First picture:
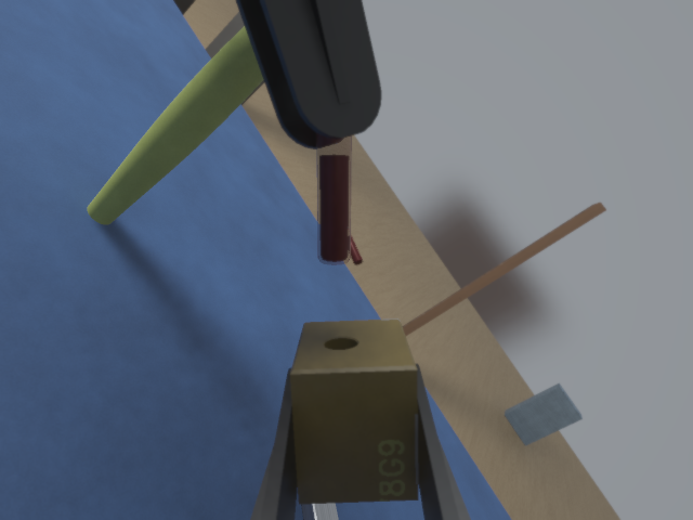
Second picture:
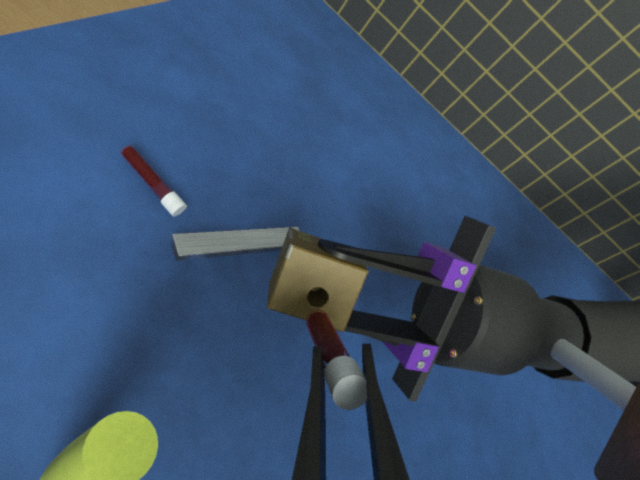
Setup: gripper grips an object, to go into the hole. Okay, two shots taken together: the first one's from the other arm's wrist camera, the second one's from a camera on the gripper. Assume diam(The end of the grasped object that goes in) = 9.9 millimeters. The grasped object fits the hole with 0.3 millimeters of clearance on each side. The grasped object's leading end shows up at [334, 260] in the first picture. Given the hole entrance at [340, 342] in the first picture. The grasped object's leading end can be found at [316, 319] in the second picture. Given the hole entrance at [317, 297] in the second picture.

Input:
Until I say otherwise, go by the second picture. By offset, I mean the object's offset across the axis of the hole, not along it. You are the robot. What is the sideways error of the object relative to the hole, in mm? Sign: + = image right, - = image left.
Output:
-2 mm
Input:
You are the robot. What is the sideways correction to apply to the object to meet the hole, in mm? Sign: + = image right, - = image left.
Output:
+2 mm
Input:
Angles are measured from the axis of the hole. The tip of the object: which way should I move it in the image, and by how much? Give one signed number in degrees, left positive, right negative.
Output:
-7°
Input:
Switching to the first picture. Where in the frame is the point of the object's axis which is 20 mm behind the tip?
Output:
[334, 195]
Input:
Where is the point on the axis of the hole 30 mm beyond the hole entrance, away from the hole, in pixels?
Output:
[336, 247]
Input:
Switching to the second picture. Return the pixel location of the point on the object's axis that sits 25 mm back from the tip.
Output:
[329, 346]
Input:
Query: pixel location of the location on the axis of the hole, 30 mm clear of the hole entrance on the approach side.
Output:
[323, 323]
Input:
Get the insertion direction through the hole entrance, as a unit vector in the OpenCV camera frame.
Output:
[-0.08, -0.23, 0.97]
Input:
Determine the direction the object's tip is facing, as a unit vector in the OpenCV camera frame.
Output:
[-0.20, -0.22, 0.96]
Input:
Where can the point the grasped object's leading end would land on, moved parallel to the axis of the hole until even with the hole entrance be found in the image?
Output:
[312, 298]
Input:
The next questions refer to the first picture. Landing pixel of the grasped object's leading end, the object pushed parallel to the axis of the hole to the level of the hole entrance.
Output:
[337, 340]
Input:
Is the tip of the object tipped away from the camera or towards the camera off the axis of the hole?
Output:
away
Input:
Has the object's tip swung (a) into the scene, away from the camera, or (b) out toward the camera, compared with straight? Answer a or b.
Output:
a
